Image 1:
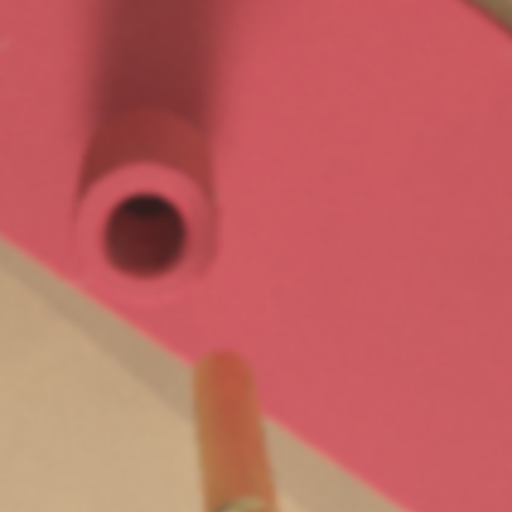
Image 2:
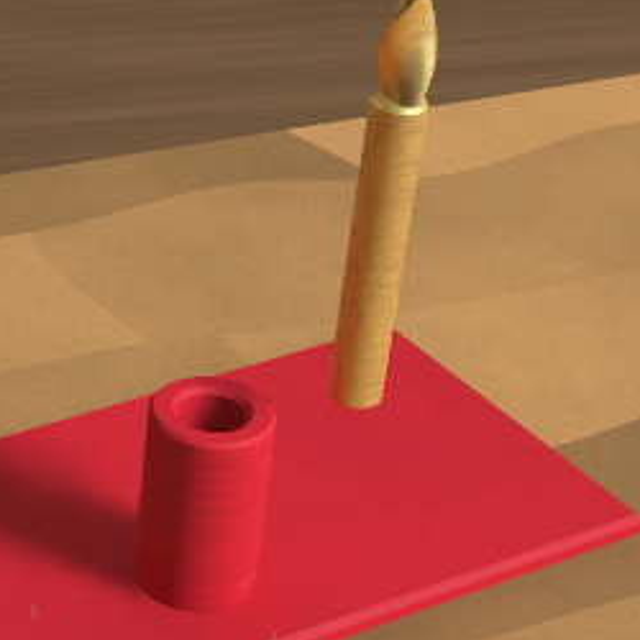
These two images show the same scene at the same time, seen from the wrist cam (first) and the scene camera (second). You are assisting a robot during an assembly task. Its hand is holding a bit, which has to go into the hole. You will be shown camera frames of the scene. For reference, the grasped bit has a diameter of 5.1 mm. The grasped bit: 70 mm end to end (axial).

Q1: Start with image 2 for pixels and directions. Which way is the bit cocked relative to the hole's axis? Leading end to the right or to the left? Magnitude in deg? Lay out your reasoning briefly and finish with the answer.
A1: Leading end at (353, 398)
30 mm back along its center line: (397, 112)
If it were straight, that would be at (396, 114)
The difference has a component of 1.0 px to the right
At about 11.67 px/mm, that's 1.0 / 11.67 = 0.1 mm
Its tail end leans asin(0.1 / 30) = 0° that way
Final answer: 0°
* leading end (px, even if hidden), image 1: (222, 378)
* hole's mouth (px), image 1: (145, 232)
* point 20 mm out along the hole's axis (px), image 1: (143, 307)
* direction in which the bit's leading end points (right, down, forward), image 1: [-0.03, -0.21, 0.98]
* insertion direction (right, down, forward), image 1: [-0.01, -0.22, 0.98]
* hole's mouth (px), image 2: (212, 409)
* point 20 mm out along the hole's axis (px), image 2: (232, 226)
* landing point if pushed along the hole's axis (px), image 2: (352, 410)
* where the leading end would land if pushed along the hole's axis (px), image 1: (221, 372)
